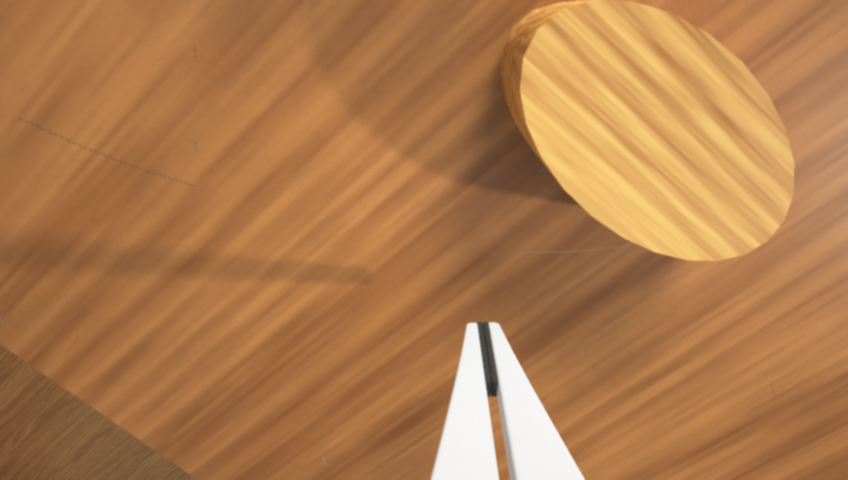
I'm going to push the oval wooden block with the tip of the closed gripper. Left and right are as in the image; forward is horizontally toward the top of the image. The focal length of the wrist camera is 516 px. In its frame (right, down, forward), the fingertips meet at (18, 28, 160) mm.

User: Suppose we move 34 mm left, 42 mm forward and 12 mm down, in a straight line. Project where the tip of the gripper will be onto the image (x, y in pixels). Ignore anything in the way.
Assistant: (368, 185)

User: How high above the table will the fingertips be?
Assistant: 11 mm

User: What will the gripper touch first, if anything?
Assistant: Nothing
